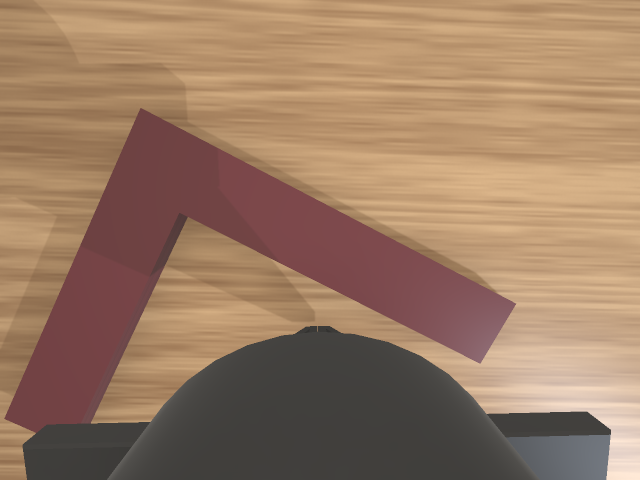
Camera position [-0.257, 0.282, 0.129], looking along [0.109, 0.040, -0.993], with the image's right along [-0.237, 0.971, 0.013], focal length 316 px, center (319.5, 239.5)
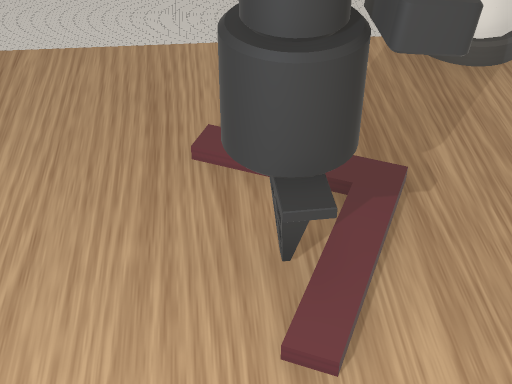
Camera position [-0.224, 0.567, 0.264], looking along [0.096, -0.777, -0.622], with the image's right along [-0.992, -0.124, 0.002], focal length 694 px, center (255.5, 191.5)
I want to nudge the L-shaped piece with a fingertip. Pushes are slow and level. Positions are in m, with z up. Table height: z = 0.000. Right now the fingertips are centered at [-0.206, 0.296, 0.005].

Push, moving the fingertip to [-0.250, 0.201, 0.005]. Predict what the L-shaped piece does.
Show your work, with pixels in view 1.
The push goes from [317, 331] to [103, 170].
In view 1, it goes mostly left.
The center of mass is at [229, 270].
The push's line passes through the center of mass.
Pushing left, through the center of mass, slides it with almost no turn.
Answer: It slides along with almost no turn.

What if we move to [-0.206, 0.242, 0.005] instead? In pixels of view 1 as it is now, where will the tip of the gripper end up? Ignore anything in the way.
[187, 301]

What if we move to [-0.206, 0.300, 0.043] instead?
[333, 386]
